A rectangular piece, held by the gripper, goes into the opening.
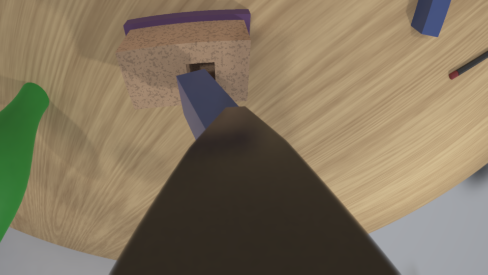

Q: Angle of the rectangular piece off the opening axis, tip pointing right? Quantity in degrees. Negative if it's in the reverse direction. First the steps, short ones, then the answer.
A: Tip at [193, 91]
20 mm back along its center line: [204, 110]
If it were straight, that would be at [191, 119]
The difference has a component of 12.6 px right
At about 2.22 px/mm, that's 12.6 / 2.22 = 5.7 mm
Its rear end leans asin(5.7 / 20) = 17° that way, so its tip points left
Answer: -17

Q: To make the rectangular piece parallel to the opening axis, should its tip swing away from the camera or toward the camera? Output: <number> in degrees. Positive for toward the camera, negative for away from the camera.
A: 14
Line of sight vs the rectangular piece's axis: 28°
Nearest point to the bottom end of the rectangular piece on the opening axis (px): [201, 91]
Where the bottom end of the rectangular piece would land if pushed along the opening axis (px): [194, 81]
